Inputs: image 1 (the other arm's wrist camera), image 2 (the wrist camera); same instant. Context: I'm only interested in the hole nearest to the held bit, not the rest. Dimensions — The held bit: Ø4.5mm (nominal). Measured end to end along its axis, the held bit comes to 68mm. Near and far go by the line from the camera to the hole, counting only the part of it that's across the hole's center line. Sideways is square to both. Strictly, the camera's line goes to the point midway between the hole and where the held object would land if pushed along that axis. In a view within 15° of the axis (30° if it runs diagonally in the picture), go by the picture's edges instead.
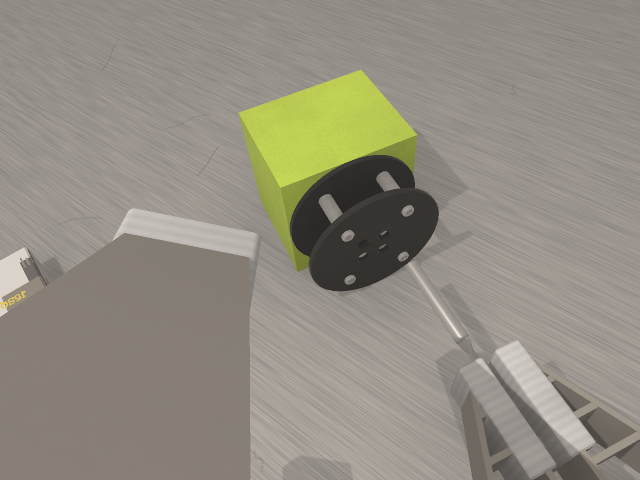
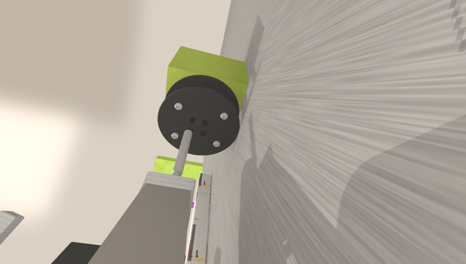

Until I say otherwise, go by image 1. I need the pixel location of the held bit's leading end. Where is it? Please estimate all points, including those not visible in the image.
(410, 264)

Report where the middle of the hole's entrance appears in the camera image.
(384, 235)

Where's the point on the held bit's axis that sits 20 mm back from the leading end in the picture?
(443, 312)

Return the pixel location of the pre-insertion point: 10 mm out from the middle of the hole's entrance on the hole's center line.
(398, 256)

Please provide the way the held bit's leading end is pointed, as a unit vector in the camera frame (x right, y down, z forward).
[-0.41, -0.72, 0.56]

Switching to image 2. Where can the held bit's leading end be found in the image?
(188, 132)

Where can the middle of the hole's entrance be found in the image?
(192, 120)

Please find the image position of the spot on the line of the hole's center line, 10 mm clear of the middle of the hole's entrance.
(189, 130)

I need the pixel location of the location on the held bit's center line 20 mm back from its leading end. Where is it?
(181, 157)

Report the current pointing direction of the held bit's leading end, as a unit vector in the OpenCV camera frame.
[0.01, -0.60, 0.80]

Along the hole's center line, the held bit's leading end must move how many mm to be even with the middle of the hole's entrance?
14.5 mm

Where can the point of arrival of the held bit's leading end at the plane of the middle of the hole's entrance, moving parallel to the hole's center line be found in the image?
(192, 118)

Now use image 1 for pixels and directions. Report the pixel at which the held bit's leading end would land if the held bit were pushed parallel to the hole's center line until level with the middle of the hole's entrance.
(389, 232)

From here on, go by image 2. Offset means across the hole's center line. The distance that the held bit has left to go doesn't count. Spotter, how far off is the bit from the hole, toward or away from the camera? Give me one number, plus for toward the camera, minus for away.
+1.8 mm

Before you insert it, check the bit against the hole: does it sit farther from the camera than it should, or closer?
Closer

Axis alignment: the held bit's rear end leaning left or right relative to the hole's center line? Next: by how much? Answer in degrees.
0.0°

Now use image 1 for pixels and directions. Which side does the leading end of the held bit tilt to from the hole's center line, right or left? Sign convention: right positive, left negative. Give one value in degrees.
0.0
